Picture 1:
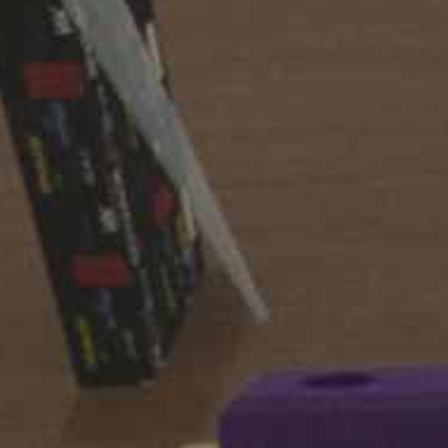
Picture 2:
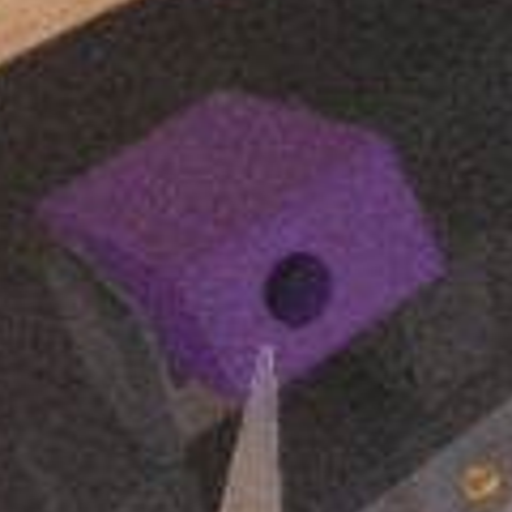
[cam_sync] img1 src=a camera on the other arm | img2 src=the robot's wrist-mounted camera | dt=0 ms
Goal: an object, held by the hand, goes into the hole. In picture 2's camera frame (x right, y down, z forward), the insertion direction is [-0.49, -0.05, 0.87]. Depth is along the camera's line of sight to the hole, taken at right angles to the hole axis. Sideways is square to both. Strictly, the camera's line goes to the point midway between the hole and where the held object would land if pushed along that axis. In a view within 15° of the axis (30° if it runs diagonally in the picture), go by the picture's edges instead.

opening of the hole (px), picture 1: x=338, y=380
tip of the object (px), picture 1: x=263, y=320
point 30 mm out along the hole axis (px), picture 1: x=337, y=96
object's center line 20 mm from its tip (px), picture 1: x=176, y=155
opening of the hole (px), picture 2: x=298, y=289
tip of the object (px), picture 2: x=266, y=348
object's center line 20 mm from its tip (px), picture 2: x=257, y=443
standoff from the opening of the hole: 6 mm
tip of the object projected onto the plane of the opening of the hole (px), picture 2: x=239, y=334
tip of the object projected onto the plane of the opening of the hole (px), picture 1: x=263, y=383

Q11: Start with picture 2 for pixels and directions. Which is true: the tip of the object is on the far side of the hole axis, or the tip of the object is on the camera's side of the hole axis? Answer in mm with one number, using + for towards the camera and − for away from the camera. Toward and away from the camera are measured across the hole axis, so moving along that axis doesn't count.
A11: 4

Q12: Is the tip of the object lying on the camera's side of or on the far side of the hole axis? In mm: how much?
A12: 4 mm to the camera's side

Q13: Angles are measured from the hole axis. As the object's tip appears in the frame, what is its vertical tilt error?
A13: Tip tilted up

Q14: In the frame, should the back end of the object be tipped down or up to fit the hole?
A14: up

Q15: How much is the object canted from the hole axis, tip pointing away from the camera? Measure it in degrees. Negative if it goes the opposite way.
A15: 19

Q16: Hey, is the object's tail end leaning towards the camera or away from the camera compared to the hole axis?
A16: towards

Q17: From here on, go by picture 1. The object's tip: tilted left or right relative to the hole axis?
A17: right

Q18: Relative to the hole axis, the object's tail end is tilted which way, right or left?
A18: left

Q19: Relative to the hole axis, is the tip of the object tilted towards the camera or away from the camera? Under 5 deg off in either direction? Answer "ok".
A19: towards

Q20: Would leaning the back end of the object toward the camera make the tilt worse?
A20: No
